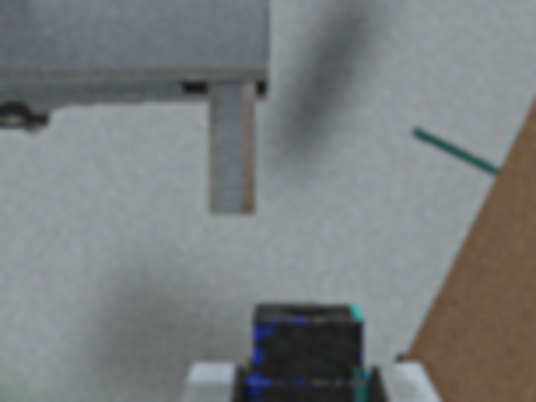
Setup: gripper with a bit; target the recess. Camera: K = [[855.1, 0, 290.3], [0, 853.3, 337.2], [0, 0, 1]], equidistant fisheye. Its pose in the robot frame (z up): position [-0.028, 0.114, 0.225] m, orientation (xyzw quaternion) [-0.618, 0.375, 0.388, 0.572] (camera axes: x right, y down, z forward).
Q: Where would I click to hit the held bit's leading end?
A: (231, 215)
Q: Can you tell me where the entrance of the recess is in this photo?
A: (307, 311)
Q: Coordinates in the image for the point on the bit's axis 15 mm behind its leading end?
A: (231, 135)
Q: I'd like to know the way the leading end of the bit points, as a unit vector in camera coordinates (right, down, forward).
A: [-0.01, 0.99, 0.17]
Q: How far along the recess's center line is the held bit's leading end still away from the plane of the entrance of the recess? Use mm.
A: 20 mm
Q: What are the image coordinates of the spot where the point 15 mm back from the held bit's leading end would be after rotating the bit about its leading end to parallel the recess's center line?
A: (231, 134)
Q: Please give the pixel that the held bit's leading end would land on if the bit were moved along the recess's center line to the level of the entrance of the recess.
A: (232, 318)
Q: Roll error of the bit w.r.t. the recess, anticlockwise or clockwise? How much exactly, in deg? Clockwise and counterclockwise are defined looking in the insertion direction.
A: Hard to tell from this view: probably between 27° clockwise and 8° anticlockwise. A closer look or another angle would help.
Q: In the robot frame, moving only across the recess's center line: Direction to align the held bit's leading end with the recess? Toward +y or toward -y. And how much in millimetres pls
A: Hard to tell from this view: somewhere between 7 mm -y and 9 mm +y. I'd look again from closer, or from another side.
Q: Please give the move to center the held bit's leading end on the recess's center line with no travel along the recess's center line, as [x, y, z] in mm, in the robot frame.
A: [6.9, 6.6, -12.7]
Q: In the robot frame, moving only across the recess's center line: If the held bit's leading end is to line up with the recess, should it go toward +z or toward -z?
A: -z
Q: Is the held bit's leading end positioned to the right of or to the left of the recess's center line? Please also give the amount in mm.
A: 14 mm left
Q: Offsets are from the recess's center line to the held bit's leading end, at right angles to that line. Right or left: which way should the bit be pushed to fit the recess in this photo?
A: It should be pushed to the right.
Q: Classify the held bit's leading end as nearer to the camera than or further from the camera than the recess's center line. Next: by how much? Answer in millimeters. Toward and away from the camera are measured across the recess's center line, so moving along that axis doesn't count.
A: Unclear from this view: somewhere between 16 mm nearer and 1 mm nearer. I'd look again from closer, or from another side.
